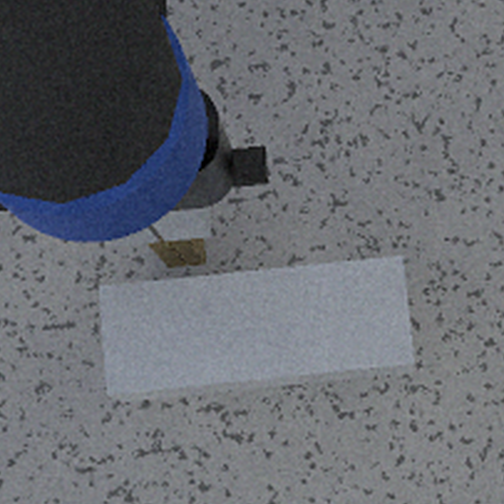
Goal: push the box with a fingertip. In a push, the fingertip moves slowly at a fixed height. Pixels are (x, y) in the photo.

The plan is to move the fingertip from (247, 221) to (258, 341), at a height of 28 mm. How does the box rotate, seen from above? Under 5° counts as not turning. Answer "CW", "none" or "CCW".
none
